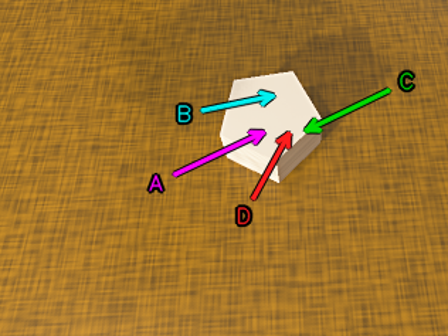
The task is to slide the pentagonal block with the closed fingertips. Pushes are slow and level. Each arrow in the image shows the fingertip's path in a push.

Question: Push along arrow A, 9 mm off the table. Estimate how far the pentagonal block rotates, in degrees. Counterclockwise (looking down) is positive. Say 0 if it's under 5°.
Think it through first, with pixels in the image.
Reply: The push goes from (175, 174) to (262, 132).
In the image, it goes mostly right.
The center of mass is at (270, 124). Projected to the push's height, it's at (271, 129).
The push's line passes through the center of mass.
Pushing right, through the center of mass, slides it with almost no turn.
Answer: 0
